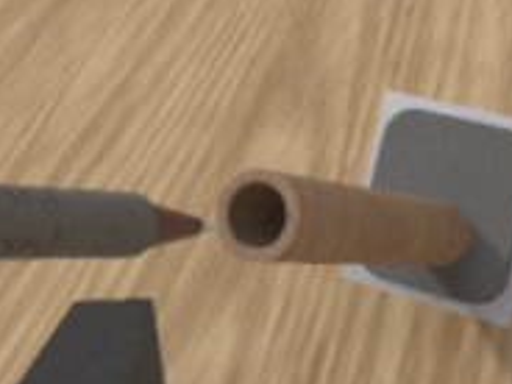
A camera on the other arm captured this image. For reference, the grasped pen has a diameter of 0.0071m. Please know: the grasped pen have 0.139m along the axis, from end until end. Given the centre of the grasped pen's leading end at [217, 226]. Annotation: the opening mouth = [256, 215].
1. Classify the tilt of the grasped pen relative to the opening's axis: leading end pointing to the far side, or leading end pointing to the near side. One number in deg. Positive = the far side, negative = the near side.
-5.6
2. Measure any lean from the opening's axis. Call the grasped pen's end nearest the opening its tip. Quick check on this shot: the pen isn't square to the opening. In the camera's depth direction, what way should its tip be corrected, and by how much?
Away from the camera, 5.6°
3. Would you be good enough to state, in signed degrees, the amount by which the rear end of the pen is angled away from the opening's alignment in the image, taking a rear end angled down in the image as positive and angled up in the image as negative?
+1.7°
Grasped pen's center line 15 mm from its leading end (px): [135, 225]
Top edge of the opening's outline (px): [259, 182]
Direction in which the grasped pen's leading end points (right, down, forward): [0.48, 0.05, 0.88]
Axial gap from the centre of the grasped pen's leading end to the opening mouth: 8.3 mm
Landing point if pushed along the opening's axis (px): [250, 229]
